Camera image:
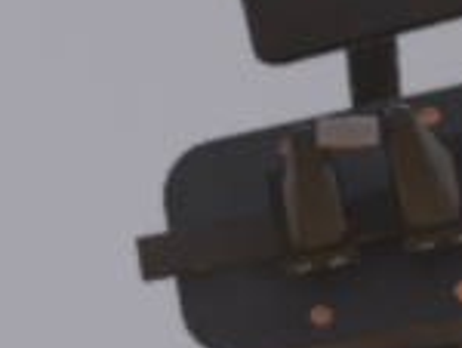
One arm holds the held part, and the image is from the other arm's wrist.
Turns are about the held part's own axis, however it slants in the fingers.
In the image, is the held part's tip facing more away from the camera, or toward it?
toward

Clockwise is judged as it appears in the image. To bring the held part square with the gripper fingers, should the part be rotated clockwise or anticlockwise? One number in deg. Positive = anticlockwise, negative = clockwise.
11

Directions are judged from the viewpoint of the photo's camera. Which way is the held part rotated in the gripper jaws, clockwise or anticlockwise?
clockwise

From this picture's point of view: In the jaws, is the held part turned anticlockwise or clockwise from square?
clockwise

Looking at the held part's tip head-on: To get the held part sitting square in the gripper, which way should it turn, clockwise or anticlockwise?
anticlockwise
